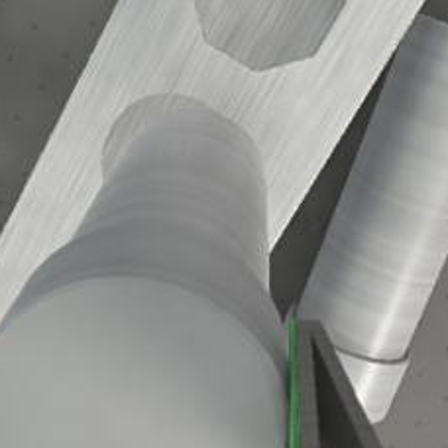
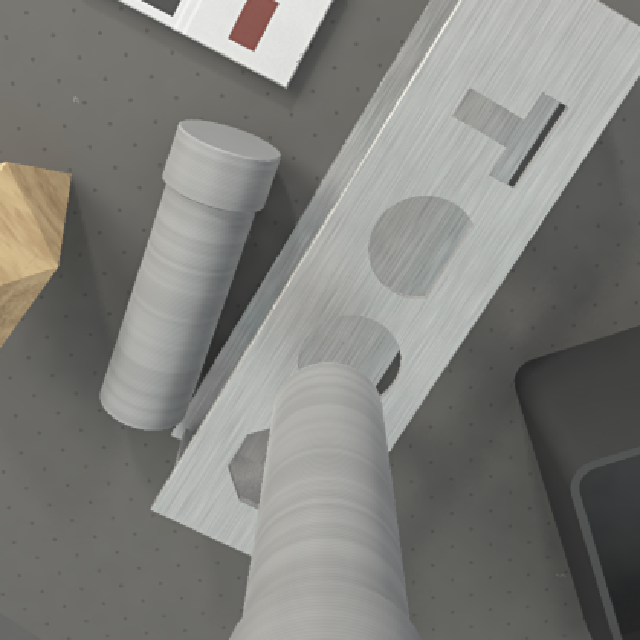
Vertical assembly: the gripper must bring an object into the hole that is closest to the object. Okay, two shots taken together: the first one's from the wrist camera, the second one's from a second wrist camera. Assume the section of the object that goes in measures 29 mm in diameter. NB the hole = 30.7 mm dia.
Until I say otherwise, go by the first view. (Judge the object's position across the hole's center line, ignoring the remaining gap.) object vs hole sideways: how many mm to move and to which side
7.4 mm, left
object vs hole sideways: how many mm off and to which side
7.4 mm, right
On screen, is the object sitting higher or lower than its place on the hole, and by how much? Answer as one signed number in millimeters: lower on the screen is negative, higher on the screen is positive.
+1.1 mm
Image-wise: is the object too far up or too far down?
Too far up
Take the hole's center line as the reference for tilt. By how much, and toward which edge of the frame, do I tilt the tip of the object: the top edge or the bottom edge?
3° toward the bottom edge
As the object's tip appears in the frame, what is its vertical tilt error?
Tip tilted up
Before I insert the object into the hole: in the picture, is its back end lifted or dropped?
Dropped
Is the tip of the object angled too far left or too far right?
Too far left
